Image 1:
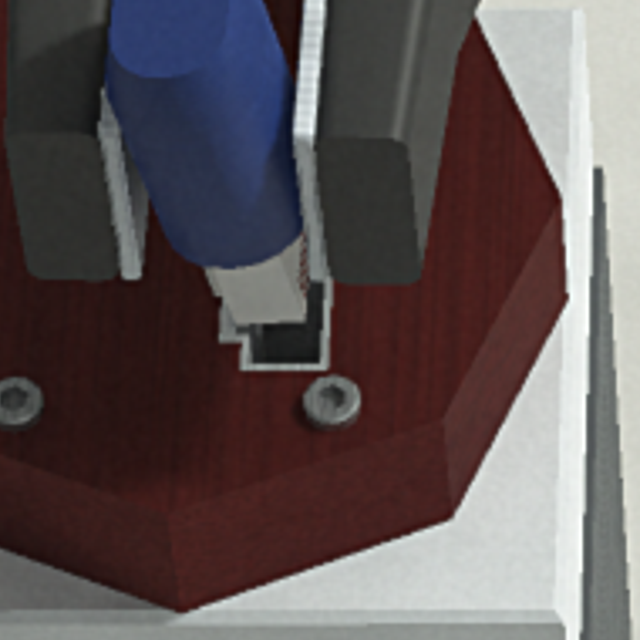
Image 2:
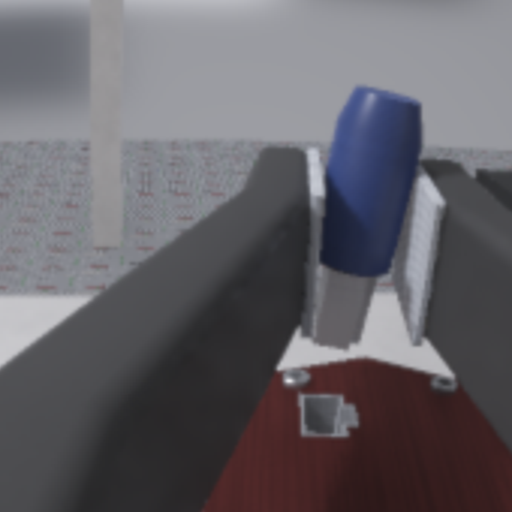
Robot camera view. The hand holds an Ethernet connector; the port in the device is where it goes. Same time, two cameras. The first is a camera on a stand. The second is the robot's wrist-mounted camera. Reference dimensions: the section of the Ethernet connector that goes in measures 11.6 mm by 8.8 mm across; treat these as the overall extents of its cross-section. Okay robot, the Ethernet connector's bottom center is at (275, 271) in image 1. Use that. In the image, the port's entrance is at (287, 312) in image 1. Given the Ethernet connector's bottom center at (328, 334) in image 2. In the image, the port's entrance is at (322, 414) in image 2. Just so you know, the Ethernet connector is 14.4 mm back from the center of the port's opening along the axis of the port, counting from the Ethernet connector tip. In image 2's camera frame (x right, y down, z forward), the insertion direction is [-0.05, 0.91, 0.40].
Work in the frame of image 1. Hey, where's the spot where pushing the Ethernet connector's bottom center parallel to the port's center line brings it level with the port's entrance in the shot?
(285, 356)

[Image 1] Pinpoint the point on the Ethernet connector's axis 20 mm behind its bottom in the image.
(229, 157)

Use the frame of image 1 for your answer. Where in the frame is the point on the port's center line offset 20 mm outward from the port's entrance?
(272, 192)

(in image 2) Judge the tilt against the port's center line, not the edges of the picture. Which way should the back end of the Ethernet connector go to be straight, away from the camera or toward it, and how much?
Toward the camera, 4 degrees.

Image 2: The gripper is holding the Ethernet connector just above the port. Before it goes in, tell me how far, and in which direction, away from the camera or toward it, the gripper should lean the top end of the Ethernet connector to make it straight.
4 degrees, toward the camera

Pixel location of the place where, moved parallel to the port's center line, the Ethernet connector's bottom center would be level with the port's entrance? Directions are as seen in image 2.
(321, 399)

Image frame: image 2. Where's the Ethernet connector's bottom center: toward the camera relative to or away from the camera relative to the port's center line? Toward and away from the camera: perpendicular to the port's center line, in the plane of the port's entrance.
away

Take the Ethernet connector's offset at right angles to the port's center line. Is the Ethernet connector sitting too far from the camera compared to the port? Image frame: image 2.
Yes

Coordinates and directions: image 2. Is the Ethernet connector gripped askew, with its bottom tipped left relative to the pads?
yes

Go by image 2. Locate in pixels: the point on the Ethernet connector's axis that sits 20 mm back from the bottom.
(355, 231)

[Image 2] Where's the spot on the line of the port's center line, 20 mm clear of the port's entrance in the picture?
(334, 319)

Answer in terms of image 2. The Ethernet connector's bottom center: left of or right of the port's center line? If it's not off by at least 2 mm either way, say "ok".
ok

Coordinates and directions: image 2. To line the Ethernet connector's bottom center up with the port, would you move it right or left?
right

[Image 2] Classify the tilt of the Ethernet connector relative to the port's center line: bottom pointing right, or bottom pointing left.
left

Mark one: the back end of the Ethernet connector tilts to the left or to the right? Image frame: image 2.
right

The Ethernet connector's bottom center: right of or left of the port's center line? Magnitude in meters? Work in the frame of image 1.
0.001 m left

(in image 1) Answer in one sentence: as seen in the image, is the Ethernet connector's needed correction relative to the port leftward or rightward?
Its needed correction is rightward.

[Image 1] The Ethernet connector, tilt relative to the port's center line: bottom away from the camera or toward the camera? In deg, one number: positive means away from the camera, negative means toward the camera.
2

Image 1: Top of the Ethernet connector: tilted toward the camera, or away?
Toward

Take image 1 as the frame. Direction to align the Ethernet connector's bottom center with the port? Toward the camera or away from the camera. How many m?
0.005 m away

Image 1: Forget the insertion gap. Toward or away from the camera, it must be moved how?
Away from the camera
